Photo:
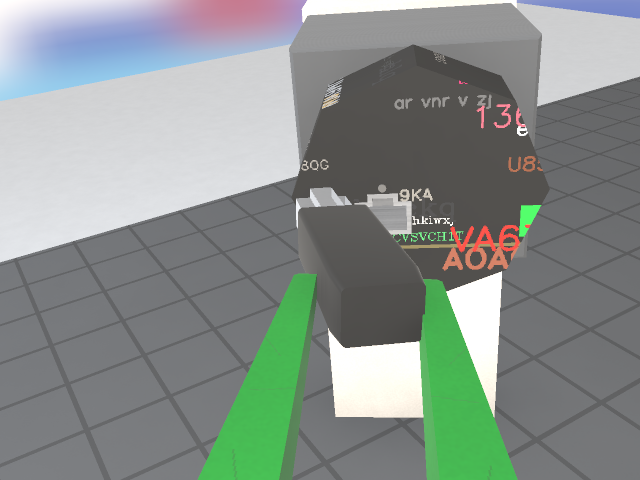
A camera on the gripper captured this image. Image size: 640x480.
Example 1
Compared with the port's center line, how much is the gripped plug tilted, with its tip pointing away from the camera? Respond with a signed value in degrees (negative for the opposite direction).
9

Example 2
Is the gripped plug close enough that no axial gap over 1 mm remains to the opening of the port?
no

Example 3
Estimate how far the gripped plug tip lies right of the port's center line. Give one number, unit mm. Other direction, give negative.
-15.4

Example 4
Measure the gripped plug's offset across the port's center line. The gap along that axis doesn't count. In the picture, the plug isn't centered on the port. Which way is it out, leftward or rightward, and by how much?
Leftward, 15.4 mm

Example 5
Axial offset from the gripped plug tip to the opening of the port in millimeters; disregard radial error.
13.4 mm

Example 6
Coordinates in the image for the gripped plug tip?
(320, 210)

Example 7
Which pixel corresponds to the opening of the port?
(383, 218)

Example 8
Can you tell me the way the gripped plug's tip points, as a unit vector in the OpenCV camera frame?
[-0.17, -0.32, 0.93]

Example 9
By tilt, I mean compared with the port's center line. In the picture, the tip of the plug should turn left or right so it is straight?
right

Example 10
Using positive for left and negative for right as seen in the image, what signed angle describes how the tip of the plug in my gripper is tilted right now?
14°

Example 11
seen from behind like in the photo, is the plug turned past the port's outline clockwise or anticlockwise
clockwise

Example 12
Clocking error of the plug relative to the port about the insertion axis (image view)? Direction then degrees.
CW 4 deg

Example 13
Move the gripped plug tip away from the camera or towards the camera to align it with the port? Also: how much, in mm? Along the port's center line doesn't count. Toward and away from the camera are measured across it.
7.1 mm away

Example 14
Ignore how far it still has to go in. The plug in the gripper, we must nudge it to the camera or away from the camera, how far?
Away from the camera, 7.1 mm.
